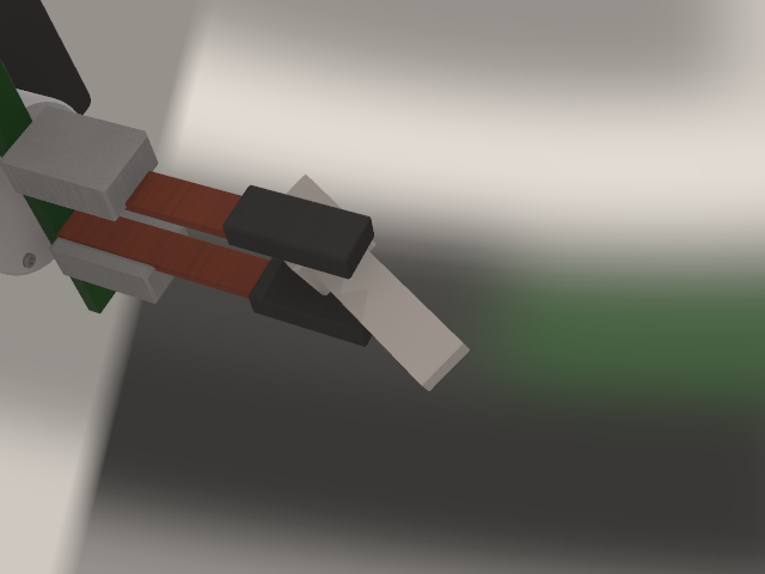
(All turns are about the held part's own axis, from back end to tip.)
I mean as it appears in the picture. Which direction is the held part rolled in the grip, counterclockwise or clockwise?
counterclockwise

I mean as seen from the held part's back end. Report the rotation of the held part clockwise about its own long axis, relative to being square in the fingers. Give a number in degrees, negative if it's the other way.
21

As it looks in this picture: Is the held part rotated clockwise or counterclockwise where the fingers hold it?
counterclockwise
